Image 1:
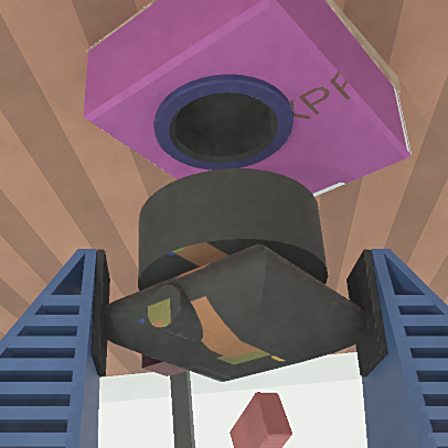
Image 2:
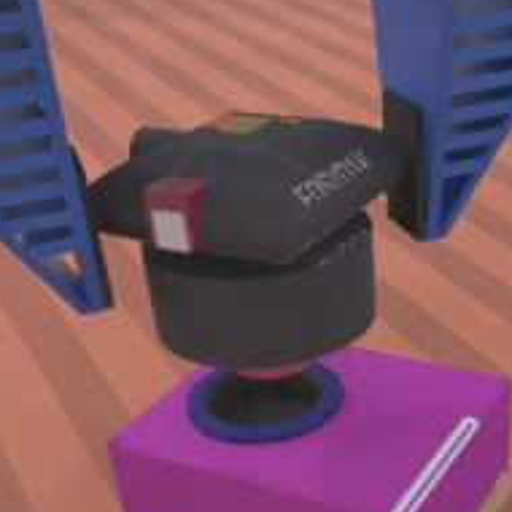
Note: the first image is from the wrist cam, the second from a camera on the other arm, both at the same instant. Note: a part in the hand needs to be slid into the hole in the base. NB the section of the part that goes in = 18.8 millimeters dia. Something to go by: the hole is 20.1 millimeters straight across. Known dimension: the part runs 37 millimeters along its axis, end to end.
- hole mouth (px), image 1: (223,130)
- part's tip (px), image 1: (225,190)
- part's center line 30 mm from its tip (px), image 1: (234,325)
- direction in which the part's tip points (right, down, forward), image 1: [-0.01, -0.89, 0.46]
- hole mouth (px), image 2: (264,392)
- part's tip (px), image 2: (270,356)
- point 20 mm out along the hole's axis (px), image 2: (250,289)
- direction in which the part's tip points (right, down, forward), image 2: [0.07, 0.82, 0.56]
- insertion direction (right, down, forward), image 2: [0.08, 0.82, 0.57]
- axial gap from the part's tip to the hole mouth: 10 mm
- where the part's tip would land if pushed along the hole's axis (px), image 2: (277,408)
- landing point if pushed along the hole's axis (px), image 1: (223,149)
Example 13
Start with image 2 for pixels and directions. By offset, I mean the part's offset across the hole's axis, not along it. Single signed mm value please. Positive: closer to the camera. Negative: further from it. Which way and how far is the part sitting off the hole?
6
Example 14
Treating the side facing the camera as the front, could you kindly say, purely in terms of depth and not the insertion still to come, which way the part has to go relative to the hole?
Toward the back
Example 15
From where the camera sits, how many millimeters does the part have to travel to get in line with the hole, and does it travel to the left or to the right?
2 mm, to the left
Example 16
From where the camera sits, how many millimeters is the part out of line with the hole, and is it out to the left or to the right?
2 mm, to the right
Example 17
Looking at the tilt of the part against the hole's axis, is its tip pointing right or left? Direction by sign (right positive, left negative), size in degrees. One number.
-1
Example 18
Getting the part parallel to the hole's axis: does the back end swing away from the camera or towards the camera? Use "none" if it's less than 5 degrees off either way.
none
